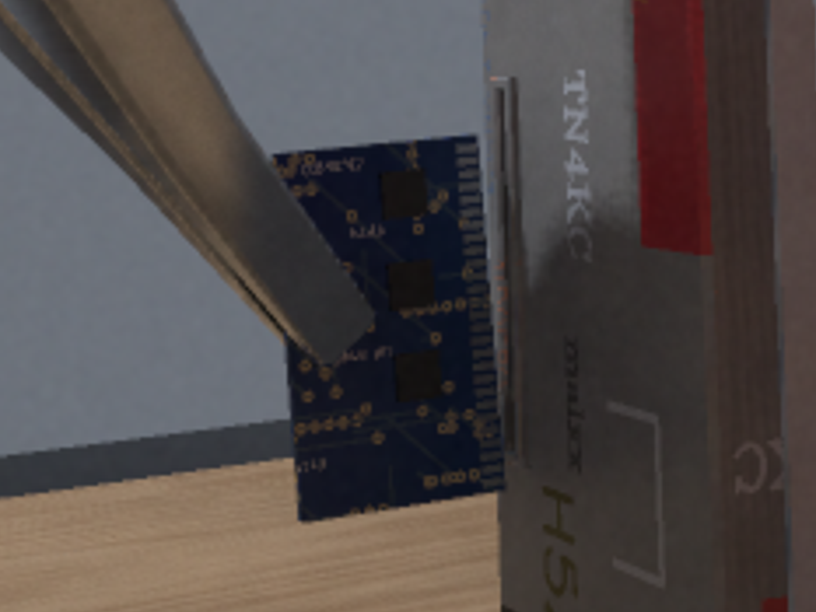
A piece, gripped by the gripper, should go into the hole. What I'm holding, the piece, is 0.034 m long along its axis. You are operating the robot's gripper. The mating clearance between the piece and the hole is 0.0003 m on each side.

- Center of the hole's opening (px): [504, 270]

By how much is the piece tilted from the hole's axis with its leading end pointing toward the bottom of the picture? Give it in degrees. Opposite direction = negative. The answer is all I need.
-3

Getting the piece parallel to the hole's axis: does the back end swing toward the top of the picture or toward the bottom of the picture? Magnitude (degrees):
Up, 3 degrees
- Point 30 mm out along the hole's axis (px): [328, 281]
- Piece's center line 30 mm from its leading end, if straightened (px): [312, 324]
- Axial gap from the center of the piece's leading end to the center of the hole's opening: 2.7 mm
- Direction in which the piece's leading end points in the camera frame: [0.94, -0.06, 0.33]

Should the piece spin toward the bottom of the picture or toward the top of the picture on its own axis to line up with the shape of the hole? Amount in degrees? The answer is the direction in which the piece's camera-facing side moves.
0 degrees
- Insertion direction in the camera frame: [0.94, -0.01, 0.34]

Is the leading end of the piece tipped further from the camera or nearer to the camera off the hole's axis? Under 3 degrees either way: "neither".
neither
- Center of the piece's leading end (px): [490, 311]

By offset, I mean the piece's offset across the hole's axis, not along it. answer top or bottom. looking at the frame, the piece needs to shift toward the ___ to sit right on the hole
top

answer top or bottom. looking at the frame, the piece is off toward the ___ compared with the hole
bottom
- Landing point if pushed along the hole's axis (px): [505, 310]
